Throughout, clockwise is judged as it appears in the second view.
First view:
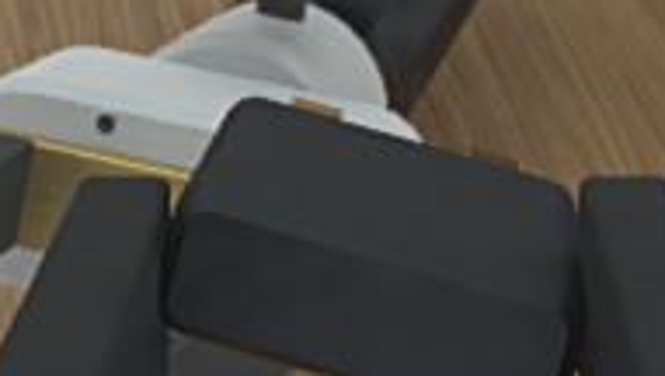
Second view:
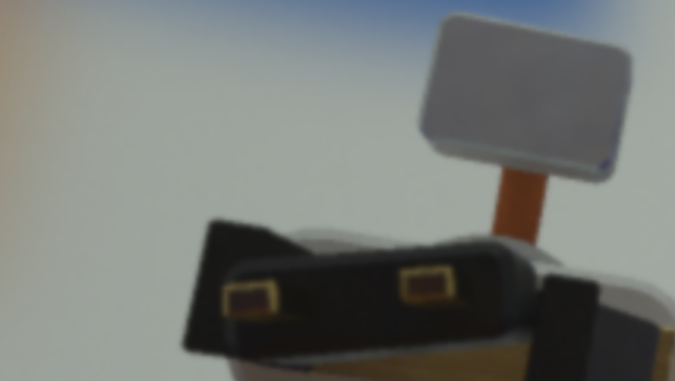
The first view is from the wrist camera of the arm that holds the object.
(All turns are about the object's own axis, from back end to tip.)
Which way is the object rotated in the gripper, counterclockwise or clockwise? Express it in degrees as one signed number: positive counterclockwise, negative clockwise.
+14.3
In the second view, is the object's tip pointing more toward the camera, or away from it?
toward
